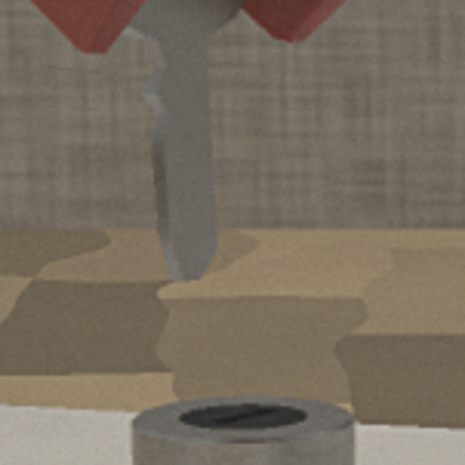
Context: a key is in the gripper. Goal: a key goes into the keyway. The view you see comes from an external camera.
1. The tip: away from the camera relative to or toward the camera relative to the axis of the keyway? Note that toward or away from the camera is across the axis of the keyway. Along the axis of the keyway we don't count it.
Away
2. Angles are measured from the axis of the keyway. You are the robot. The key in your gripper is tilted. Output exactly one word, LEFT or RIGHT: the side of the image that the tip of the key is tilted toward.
RIGHT
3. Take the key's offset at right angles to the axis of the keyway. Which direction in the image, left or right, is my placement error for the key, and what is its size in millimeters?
Left, 6.0 mm
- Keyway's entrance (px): (243, 417)
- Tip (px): (186, 280)
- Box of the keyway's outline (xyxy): [208, 409, 278, 424]
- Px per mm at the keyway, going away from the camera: 1.8
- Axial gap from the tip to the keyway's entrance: 14.9 mm
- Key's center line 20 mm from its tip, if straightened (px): (182, 100)
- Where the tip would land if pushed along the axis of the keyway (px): (189, 411)
